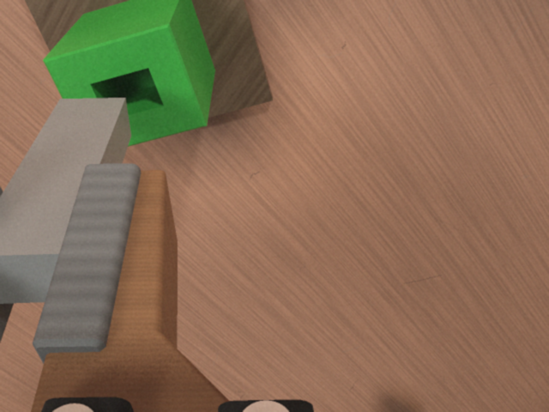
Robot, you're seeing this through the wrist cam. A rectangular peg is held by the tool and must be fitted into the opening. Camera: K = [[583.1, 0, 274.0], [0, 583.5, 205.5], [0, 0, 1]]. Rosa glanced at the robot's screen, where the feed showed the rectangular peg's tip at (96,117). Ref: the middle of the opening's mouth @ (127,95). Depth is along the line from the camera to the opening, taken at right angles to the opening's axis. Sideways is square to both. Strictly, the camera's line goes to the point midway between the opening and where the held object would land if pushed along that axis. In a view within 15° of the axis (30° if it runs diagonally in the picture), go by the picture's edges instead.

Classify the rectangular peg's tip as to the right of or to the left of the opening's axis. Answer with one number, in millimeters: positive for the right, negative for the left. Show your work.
Tip at (96,117), opening at (127,95)
Gap along the axis ≈ 10.0 mm
Pushed straight in, it lands at (109,93)
Its miss has a component of 16.9 px to the left
Scale that way ≈ 5.9 px/mm
Offset = 16.9 / 5.9 = 2.9 mm
=> -2.9
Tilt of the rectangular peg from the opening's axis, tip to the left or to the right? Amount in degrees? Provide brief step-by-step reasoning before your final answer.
Tip at (96,117)
30 mm back along its center line: (46,227)
If it were straight, that would be at (40,222)
The difference has a component of 7.0 px to the right
At about 8.74 px/mm, that's 7.0 / 8.74 = 0.8 mm
Its back end leans asin(0.8 / 30) = 2° that way, so its tip points to the left
=> 2° left
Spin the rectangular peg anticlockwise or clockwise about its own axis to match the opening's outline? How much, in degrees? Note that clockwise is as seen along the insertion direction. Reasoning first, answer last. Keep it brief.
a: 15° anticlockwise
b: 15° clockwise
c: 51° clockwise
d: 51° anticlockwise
Across its tip, its midline runs from (64,118) to (128,117)
Matched to the opening, that would run from (67,125) to (126,109)
So it's rolled about 15° clockwise
=> a
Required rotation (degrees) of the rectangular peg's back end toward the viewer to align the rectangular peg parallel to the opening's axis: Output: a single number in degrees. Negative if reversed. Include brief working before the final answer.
If it were straight, the rectangular peg would be seen about 29° from end-on
It's seen about 29° from end-on
Its back end leans 29 - 29 = 0°
=> 0
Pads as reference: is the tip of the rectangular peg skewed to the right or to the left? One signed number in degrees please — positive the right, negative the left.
-2
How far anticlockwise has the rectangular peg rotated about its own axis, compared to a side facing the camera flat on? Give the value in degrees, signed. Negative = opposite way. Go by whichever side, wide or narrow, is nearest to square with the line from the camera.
30
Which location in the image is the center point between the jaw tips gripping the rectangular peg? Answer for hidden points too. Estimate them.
(56,211)
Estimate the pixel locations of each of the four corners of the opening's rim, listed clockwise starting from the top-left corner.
(90,84), (148,67), (163,105), (107,121)
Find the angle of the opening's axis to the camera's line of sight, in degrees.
25
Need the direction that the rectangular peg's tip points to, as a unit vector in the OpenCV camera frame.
[-0.05, -0.57, 0.82]
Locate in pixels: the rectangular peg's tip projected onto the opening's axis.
(116,118)
